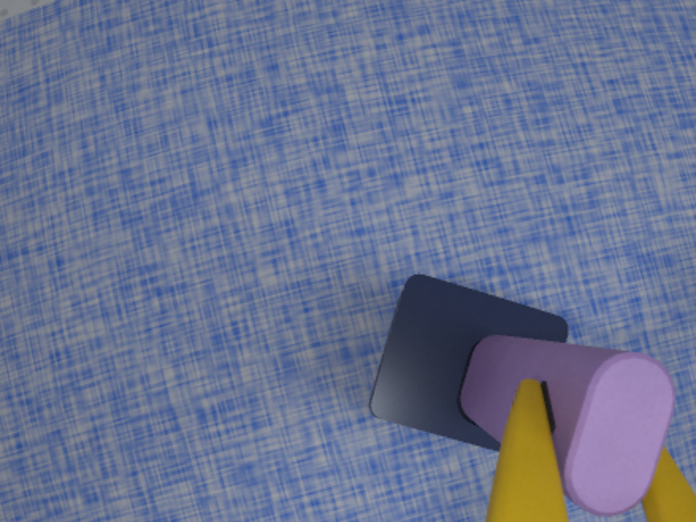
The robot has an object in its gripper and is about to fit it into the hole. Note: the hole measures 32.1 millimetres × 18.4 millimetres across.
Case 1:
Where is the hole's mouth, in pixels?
(487, 381)
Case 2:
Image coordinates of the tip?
(490, 379)
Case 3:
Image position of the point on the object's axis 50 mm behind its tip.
(524, 393)
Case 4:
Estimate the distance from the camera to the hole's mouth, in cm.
26.9 cm
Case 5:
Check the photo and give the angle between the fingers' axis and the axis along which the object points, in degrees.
27°
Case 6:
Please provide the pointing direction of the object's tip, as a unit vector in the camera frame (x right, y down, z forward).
[-0.14, -0.13, 0.98]
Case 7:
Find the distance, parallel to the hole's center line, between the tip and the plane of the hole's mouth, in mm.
Hard to tell from nearly end-on: roughly 0 to 15 mm. A side view would help.
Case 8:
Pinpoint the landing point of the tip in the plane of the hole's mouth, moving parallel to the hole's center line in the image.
(489, 379)
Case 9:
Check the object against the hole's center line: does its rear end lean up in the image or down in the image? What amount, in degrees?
Down, 7°
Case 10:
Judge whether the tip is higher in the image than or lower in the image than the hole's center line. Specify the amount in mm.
Higher, 1 mm
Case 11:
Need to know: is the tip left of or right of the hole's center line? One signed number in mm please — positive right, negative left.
+1
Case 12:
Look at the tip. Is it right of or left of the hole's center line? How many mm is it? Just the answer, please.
Right, 1 mm
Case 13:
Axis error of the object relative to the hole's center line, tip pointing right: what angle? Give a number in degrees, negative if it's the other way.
0
